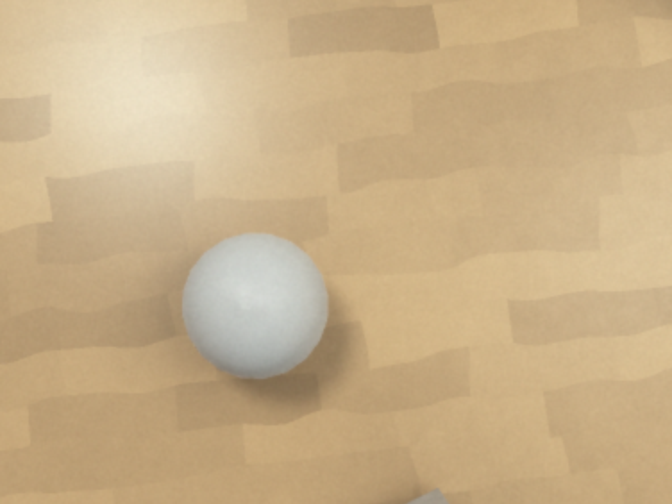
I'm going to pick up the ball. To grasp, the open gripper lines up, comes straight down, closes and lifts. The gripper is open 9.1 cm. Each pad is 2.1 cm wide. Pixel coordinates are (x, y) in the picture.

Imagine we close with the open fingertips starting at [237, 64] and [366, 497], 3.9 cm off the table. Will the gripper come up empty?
Yes
